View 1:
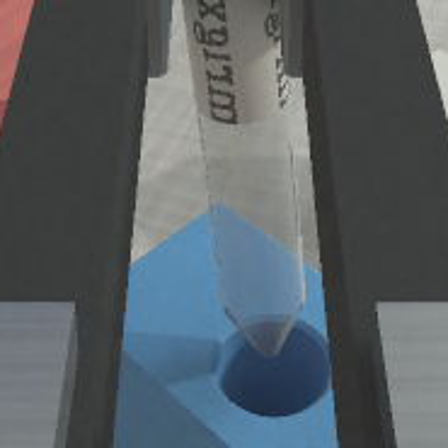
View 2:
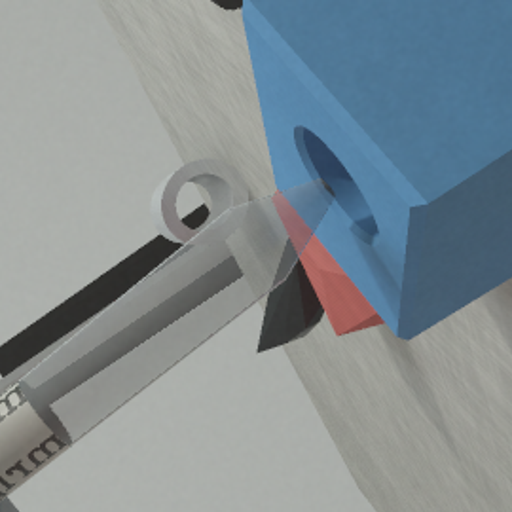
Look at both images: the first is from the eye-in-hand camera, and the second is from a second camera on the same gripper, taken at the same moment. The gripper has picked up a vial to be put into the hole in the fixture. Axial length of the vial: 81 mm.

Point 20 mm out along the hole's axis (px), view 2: [175, 294]
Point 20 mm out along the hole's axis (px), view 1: [275, 242]

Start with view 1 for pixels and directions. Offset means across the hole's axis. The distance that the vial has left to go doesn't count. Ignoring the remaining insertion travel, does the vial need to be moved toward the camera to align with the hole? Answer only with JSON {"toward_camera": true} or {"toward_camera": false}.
{"toward_camera": true}

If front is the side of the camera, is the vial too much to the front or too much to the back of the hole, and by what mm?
Too much to the back, 1.9 mm.
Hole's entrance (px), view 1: [272, 363]
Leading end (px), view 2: [327, 187]
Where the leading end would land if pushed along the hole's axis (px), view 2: [330, 185]

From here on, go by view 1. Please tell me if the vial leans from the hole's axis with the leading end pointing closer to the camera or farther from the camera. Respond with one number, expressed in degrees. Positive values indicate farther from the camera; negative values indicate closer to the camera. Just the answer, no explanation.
1

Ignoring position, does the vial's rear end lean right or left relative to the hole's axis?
Left

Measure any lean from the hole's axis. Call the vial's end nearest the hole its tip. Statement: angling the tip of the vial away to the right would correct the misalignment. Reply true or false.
false
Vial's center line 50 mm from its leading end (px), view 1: [234, 19]
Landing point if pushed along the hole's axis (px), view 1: [268, 350]
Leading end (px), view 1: [268, 349]
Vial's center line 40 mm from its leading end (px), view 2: [46, 411]
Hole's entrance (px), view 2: [335, 186]

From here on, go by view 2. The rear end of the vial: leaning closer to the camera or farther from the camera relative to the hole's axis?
Farther

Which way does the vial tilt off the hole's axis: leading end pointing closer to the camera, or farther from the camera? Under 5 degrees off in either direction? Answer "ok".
ok
